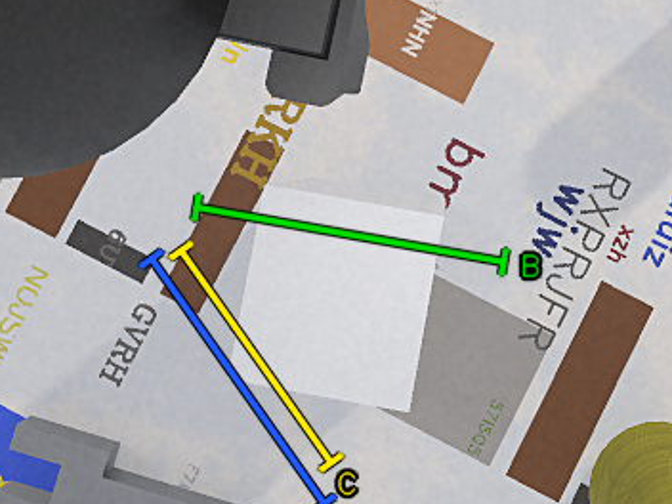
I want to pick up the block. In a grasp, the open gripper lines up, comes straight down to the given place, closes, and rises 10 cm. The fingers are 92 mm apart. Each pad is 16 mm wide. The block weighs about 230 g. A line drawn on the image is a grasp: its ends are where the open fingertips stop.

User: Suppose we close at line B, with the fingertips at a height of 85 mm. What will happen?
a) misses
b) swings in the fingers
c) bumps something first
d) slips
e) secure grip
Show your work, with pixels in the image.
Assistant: Open fingertips: (196, 207) and (503, 261)
Way in: clear.
Between the pads: nothing. They close 9 mm short of it.
Answer: a
